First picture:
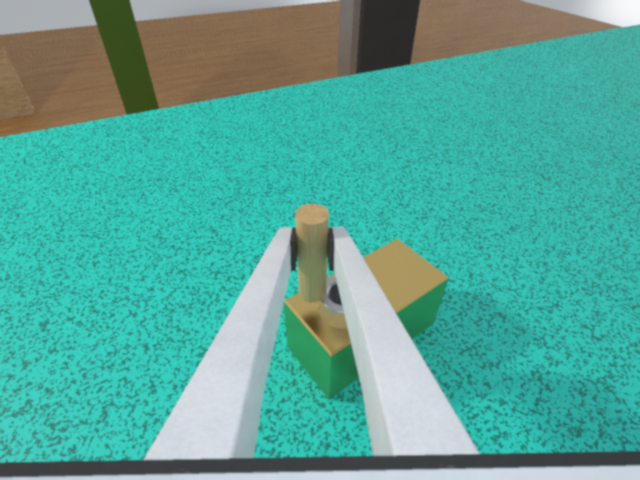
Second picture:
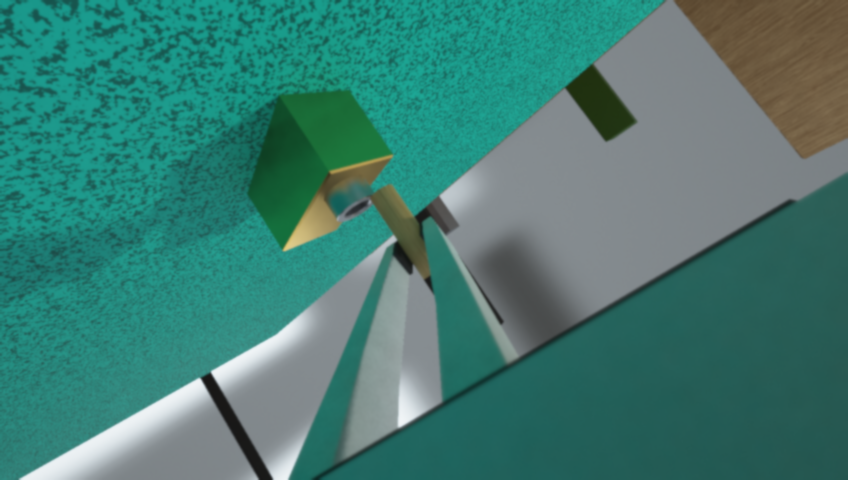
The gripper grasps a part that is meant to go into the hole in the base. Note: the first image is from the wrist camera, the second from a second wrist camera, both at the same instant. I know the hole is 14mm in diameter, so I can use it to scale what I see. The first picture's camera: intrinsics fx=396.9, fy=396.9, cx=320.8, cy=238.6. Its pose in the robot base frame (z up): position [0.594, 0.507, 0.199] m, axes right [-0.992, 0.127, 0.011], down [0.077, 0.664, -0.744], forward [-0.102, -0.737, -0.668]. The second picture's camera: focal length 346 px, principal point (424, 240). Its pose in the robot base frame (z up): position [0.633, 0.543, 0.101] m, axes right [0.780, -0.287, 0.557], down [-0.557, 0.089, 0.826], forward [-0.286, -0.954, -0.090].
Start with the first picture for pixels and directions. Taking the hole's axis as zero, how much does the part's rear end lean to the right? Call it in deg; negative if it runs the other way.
0
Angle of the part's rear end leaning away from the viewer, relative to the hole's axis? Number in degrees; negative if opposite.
0
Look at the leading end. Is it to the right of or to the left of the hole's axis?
left
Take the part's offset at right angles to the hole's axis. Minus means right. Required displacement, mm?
-15 mm
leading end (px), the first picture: (312, 291)
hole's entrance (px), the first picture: (343, 292)
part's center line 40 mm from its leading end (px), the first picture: (312, 227)
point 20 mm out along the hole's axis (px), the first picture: (345, 262)
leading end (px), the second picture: (381, 192)
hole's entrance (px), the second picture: (357, 209)
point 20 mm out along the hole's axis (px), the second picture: (379, 242)
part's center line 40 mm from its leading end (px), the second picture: (426, 259)
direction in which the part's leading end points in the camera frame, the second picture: [-0.56, -0.83, 0.09]
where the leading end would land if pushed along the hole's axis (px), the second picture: (381, 192)
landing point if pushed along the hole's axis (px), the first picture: (312, 292)
